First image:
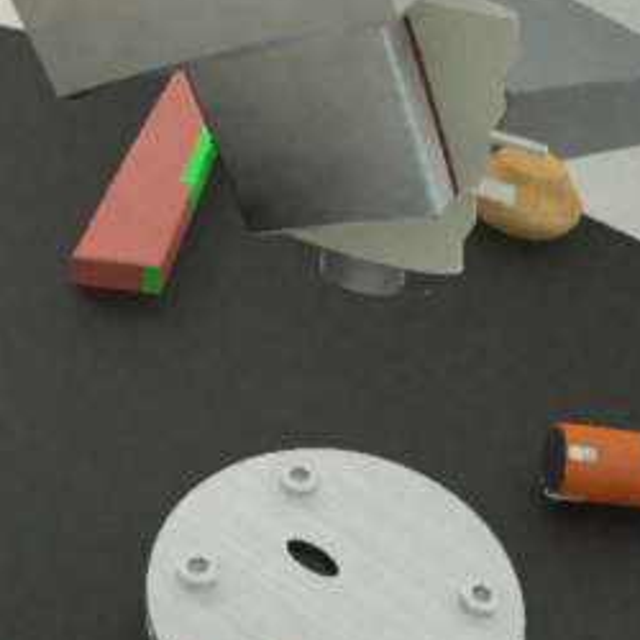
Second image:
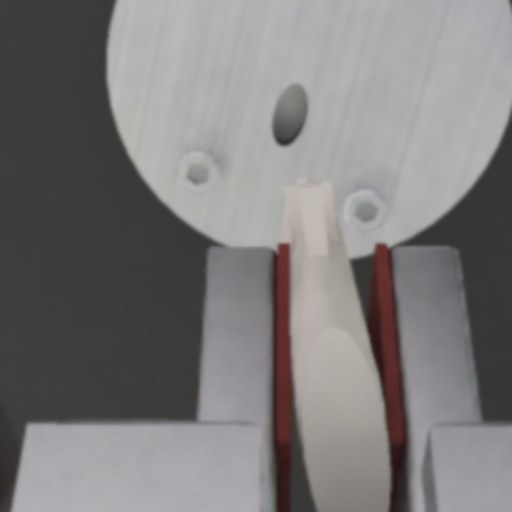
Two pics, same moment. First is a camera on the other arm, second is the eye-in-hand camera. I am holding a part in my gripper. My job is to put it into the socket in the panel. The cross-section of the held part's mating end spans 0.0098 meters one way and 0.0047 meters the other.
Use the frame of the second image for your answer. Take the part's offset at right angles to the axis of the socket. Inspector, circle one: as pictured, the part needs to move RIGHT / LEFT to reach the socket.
Left
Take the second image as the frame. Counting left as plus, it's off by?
-2.0 mm
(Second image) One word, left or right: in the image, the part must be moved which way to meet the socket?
left
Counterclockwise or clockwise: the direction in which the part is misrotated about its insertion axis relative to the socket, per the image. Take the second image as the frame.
counterclockwise
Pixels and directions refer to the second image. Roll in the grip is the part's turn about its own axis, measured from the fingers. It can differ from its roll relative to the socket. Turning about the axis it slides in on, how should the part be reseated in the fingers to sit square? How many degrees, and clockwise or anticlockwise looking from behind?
7 degrees clockwise
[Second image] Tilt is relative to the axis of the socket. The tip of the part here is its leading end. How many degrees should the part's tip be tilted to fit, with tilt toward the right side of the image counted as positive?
2°
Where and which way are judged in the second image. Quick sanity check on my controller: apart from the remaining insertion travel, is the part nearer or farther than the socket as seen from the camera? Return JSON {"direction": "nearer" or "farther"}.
{"direction": "farther"}
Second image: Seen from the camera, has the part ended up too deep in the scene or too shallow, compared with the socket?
Too deep
